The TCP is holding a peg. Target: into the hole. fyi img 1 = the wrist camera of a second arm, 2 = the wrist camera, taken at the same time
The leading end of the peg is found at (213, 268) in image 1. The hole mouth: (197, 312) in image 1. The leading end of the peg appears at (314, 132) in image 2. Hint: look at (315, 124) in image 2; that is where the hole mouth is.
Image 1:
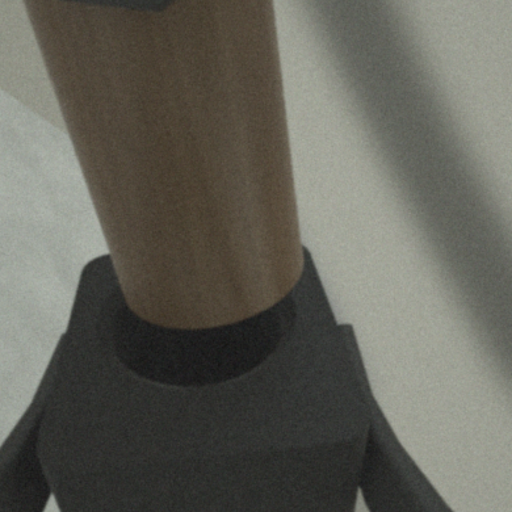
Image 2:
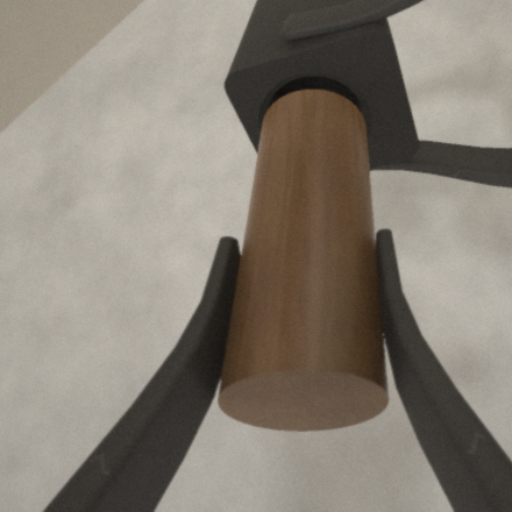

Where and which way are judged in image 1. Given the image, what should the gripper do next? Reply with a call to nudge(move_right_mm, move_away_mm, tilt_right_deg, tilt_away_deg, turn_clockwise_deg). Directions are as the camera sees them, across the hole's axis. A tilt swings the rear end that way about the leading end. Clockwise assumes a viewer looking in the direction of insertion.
nudge(-3.1, 1.1, 7, -2, 0)
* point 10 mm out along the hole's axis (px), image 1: (192, 263)
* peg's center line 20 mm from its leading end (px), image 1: (186, 148)
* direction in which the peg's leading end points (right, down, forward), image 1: [0.15, 0.84, 0.52]
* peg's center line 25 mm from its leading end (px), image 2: (311, 201)
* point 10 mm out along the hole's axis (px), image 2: (314, 143)
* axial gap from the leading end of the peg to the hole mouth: 9 mm
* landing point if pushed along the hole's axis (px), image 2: (315, 114)
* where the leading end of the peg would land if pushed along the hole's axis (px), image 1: (216, 314)
